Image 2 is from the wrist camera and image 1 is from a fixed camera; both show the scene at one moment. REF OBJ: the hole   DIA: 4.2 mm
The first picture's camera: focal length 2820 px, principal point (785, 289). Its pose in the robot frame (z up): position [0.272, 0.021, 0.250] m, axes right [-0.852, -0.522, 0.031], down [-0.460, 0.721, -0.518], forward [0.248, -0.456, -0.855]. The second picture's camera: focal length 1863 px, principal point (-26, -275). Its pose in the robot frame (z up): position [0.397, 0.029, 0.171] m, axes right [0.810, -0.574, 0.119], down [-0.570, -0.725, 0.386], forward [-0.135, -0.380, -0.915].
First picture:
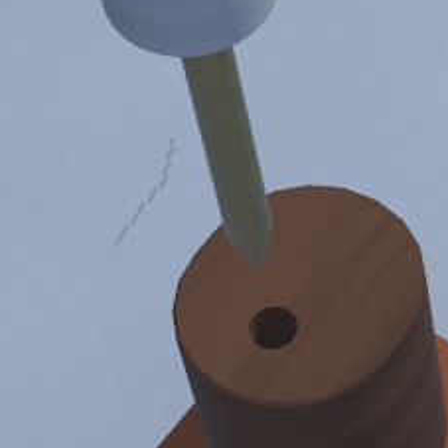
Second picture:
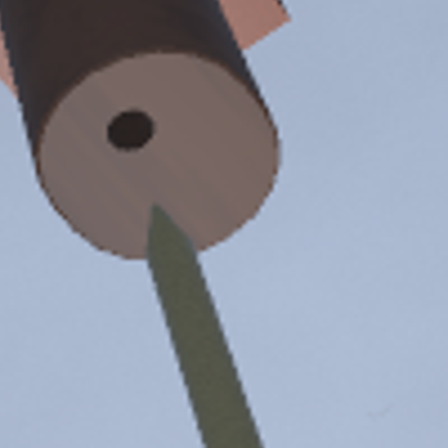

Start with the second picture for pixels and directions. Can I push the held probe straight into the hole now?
Yes. It's lined up and straight, so guide it straight in.
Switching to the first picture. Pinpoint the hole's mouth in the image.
(273, 327)
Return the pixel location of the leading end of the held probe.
(258, 265)
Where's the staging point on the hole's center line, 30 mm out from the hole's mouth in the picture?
(224, 126)
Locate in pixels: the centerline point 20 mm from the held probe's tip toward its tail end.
(224, 127)
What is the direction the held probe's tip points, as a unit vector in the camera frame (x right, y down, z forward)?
[-0.03, 0.52, 0.86]
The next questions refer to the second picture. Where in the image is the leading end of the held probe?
(154, 205)
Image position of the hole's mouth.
(130, 130)
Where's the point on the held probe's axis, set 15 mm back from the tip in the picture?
(197, 335)
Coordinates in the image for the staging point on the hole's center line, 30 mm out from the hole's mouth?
(214, 381)
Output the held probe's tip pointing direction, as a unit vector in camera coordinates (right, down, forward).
[-0.11, -0.39, 0.91]
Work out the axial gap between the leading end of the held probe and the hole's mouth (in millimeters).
10.2
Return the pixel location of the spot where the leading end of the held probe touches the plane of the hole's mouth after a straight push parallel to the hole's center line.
(129, 130)
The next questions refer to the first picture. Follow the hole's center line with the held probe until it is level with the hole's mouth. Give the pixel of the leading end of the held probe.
(273, 328)
